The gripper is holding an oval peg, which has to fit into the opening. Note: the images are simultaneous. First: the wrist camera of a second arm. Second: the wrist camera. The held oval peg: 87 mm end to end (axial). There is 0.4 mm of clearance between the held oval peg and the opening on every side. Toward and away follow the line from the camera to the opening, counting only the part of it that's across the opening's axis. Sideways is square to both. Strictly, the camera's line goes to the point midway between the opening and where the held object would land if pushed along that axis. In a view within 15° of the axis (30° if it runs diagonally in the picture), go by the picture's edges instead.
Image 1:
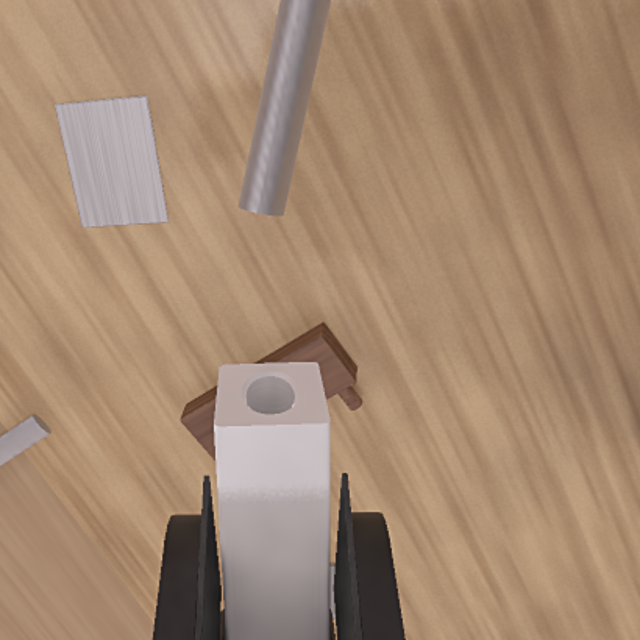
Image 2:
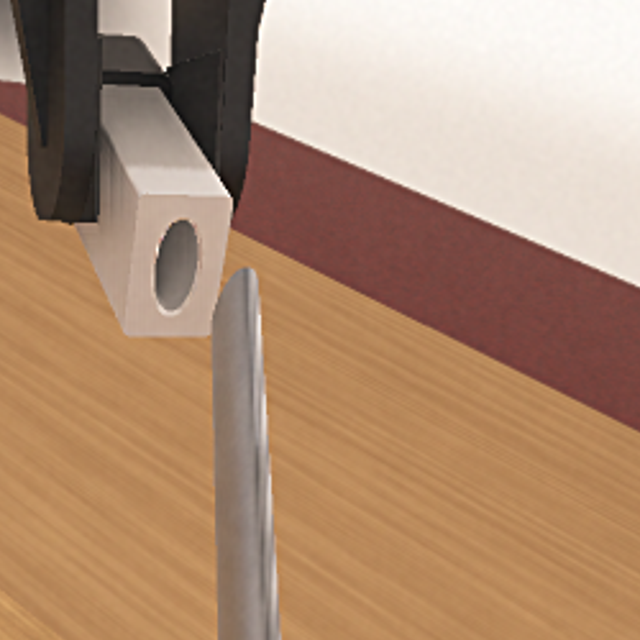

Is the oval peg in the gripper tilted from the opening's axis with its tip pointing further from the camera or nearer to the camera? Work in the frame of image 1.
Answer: nearer

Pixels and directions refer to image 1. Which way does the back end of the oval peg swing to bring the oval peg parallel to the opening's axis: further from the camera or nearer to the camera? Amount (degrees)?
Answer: 6° nearer

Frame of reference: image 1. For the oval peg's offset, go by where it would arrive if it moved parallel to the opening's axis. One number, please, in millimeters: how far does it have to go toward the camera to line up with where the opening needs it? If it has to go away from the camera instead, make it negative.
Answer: -4.6 mm
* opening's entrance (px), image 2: (177, 268)
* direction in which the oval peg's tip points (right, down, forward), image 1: [-0.21, 0.94, 0.27]
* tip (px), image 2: (234, 310)
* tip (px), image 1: (261, 210)
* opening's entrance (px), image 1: (270, 391)

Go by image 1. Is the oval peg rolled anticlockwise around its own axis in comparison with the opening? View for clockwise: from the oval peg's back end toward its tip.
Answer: no
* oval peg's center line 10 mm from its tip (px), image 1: (287, 86)
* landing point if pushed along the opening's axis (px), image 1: (267, 409)
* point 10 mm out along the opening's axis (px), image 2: (201, 312)
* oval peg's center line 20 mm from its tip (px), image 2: (239, 437)
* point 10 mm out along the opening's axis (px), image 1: (267, 290)
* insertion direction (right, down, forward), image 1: [0.03, 0.92, 0.38]
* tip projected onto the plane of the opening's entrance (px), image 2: (186, 227)

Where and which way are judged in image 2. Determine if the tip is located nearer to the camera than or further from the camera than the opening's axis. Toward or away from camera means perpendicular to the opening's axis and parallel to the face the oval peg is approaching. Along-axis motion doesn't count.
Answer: nearer

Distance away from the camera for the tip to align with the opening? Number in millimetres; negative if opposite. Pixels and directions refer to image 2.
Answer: 3.5

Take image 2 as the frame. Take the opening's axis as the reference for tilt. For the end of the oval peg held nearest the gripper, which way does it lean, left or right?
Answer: left

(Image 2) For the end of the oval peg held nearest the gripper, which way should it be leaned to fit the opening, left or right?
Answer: right
